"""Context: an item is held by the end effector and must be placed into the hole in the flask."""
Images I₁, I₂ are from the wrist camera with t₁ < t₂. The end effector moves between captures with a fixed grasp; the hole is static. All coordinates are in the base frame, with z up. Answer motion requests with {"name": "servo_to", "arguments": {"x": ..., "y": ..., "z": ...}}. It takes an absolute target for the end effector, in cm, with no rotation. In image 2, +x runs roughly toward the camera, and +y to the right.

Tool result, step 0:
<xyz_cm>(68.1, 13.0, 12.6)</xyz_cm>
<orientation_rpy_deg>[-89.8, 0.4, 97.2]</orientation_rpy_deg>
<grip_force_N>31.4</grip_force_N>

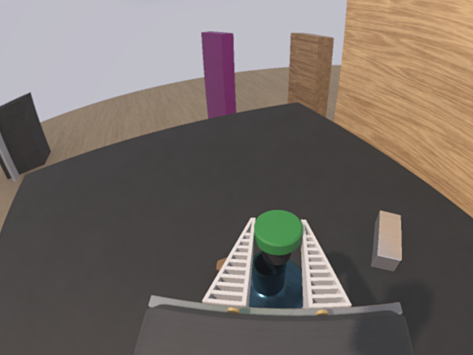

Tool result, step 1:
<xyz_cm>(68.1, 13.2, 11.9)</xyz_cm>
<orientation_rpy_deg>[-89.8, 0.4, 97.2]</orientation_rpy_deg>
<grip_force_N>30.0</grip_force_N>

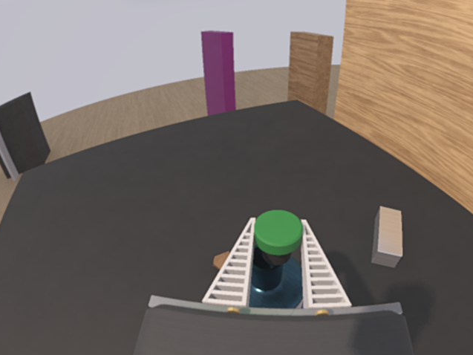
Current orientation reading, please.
[-89.8, 0.4, 97.2]

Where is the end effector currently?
(68.1, 13.2, 11.9)

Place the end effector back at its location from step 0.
{"name": "servo_to", "arguments": {"x": 68.1, "y": 13.0, "z": 12.6}}

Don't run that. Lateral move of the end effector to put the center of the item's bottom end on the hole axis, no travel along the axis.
{"name": "servo_to", "arguments": {"x": 68.1, "y": 12.5, "z": 11.9}}
